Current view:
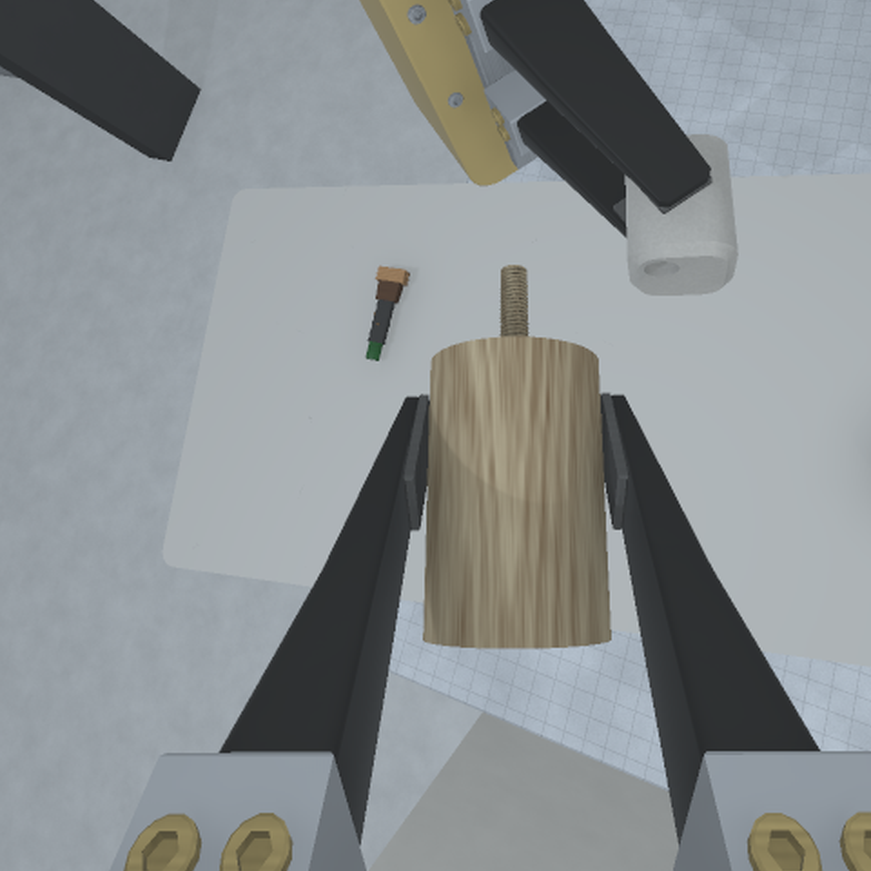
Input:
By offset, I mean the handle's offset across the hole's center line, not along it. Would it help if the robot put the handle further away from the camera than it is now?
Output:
Yes
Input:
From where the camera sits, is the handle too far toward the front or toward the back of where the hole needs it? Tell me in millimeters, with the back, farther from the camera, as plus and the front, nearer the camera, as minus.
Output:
-4.5 mm
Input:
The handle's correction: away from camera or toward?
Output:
Away from the camera.
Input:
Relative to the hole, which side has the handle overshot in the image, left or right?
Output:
Left
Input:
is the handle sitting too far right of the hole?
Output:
no
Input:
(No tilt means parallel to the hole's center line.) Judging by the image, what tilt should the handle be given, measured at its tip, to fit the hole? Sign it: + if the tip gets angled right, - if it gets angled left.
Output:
3°
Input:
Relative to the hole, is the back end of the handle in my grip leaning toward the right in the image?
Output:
Yes
